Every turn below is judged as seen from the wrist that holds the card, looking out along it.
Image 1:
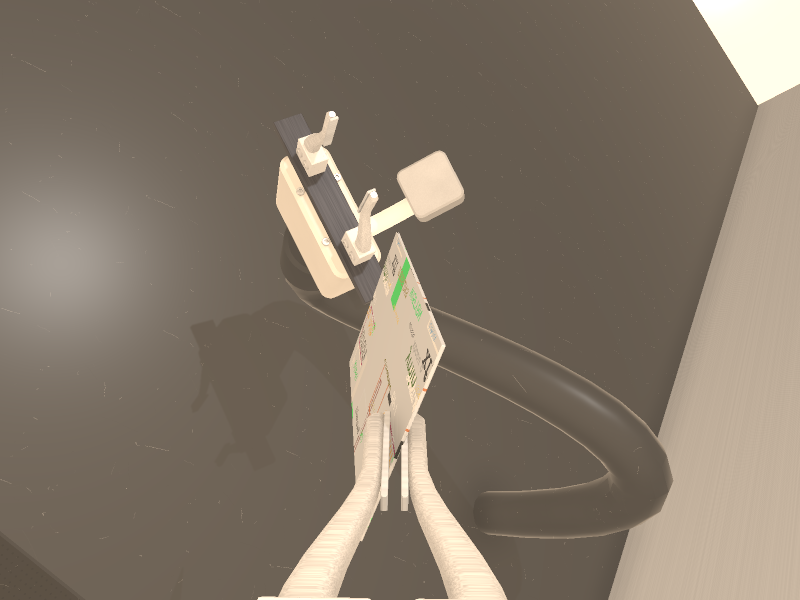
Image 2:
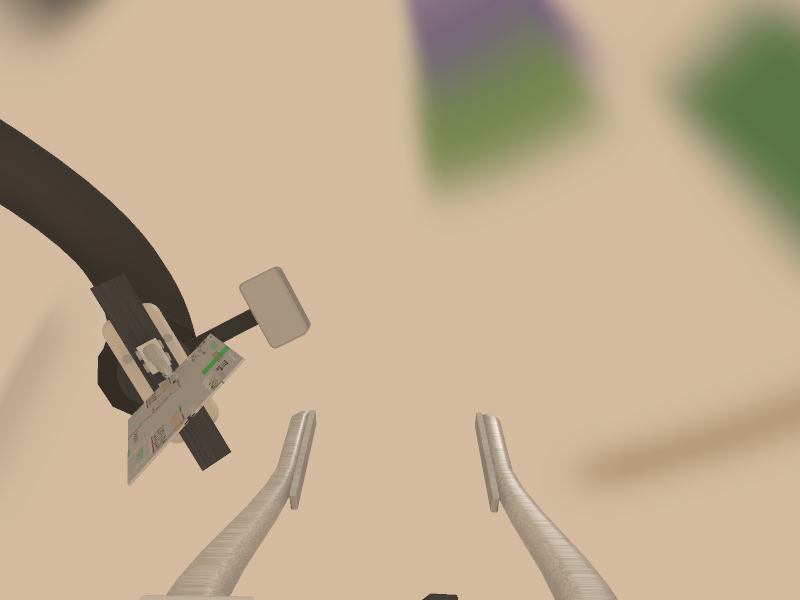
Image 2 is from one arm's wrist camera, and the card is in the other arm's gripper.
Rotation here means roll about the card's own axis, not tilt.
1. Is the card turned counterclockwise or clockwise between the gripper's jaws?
clockwise
